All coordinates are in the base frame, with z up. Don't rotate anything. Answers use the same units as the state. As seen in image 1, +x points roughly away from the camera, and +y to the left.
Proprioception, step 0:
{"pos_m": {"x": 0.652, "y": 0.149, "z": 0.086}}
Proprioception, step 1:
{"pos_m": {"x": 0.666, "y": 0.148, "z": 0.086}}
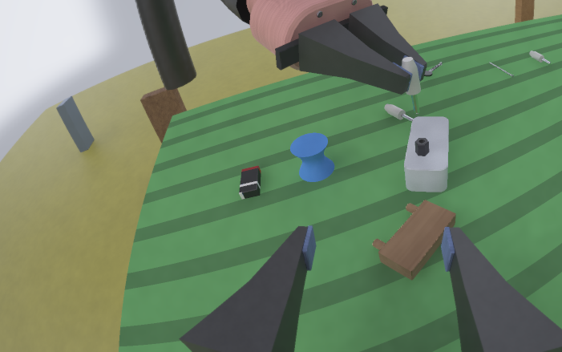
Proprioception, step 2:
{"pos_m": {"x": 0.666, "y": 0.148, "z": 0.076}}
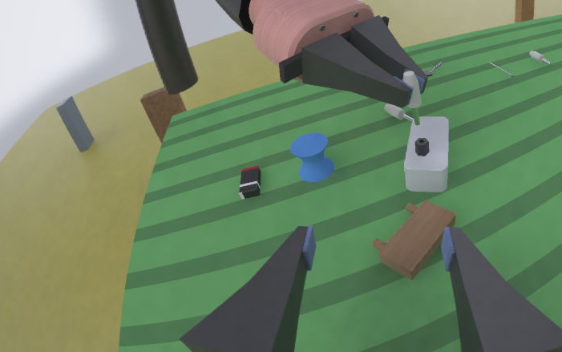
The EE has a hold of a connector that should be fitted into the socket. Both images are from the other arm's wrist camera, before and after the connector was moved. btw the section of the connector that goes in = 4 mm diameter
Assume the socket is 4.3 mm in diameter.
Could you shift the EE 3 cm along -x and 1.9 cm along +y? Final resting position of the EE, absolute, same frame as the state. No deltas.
{"x": 0.636, "y": 0.167, "z": 0.076}

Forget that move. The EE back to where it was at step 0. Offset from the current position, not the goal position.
{"x": -0.014, "y": 0.001, "z": 0.010}
